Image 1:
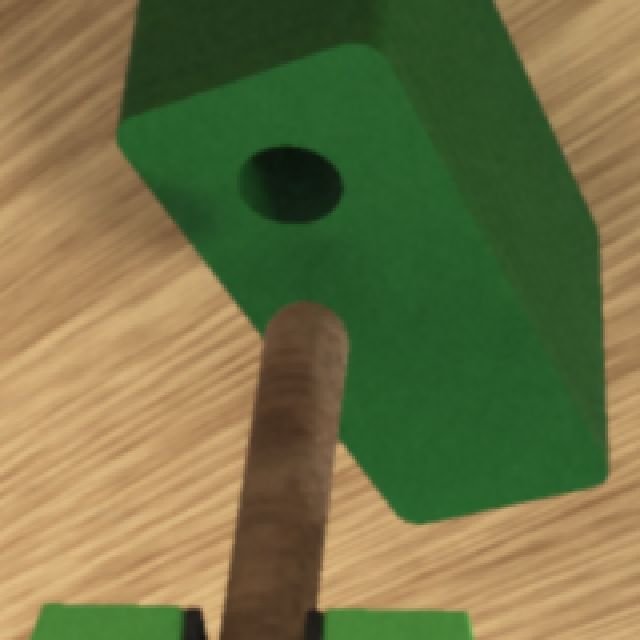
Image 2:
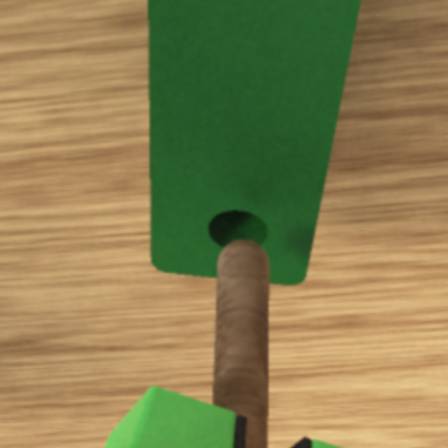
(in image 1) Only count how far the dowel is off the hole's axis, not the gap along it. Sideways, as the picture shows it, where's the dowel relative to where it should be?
Too far right

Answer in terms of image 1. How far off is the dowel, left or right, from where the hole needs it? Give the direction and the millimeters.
2.3 mm right

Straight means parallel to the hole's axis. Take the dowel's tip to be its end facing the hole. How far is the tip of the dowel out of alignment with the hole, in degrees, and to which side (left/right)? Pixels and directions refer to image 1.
3 degrees, right

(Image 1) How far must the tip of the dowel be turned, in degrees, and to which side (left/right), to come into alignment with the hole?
3 degrees, left

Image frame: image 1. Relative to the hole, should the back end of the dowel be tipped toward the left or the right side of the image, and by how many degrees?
Toward the right side, 3 degrees

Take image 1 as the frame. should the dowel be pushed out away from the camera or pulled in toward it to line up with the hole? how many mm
pulled in toward the camera, 5.6 mm

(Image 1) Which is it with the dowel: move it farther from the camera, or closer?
Move it closer to the camera, 5.6 mm.
